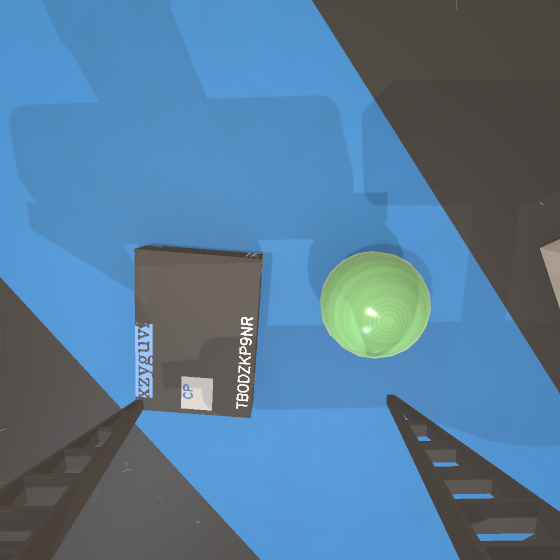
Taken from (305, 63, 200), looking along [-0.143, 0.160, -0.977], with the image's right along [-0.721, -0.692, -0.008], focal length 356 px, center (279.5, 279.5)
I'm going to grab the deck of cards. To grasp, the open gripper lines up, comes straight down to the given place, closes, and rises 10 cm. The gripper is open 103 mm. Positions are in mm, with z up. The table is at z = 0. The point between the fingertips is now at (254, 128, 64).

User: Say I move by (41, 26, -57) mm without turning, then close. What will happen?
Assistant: It's held firmly, and lifts cleanly.

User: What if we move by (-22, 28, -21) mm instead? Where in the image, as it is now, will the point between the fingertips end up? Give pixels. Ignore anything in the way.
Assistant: (260, 442)
